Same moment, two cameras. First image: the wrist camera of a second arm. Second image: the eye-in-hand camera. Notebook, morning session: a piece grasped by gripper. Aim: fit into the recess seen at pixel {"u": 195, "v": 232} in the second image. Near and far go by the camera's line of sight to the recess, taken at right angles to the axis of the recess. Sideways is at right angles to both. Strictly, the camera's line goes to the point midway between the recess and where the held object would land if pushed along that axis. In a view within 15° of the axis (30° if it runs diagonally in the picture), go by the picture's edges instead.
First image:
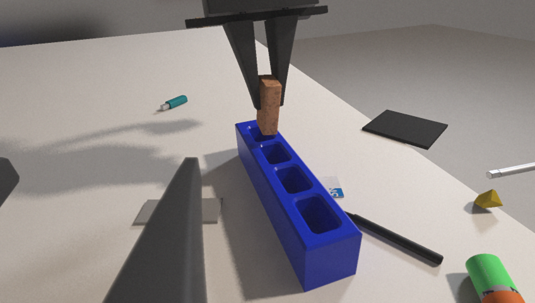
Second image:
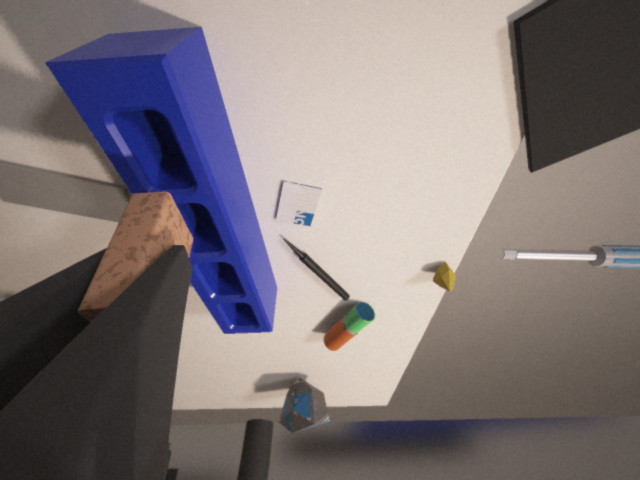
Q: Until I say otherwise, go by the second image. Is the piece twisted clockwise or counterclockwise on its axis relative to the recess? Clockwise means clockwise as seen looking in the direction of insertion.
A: clockwise
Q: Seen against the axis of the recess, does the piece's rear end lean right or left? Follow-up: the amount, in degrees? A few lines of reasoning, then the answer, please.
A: Leading end at (165, 219)
20 mm back along its center line: (152, 257)
If it were straight, that would be at (145, 256)
The difference has a component of 7.4 px right
At about 3.08 px/mm, that's 7.4 / 3.08 = 2.4 mm
Its rear end leans asin(2.4 / 20) = 7° that way, so its leading end points left
Final answer: right, 7°
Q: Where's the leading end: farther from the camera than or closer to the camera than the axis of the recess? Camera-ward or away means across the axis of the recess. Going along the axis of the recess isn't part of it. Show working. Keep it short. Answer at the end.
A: The second image: leading end at (165, 219), recess at (195, 232)
The first image: leading end at (266, 127), recess at (274, 152)
Let g be the gap along the axis, d the offset away from the second image's camera, and s the offset to the right in the second image
s ≈ -13.6 mm
In the second image it looks -1.1 mm out along the axis: 0.75 g + 0.65 d + 0.04 s = -1.1
In the first image it looks 24.2 mm out along the axis: 0.85 g - 0.5 d - 0.18 s = 24.2
Solving: g = 14.9 mm, d = -18.1 mm
Final answer: closer
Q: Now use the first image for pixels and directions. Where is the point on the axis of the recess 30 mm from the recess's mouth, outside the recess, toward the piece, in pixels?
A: (273, 123)
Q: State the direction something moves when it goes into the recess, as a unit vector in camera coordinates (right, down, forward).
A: [0.05, 0.85, 0.53]
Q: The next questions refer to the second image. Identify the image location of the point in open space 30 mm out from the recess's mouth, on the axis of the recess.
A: (175, 281)
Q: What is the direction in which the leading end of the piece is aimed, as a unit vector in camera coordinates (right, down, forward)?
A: [-0.11, -0.76, 0.64]
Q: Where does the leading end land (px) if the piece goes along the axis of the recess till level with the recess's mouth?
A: (177, 196)
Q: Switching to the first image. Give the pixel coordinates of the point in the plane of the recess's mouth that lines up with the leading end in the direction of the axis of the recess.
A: (267, 140)
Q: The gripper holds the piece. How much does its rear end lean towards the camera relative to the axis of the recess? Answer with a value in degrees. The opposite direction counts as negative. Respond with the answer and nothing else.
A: +2
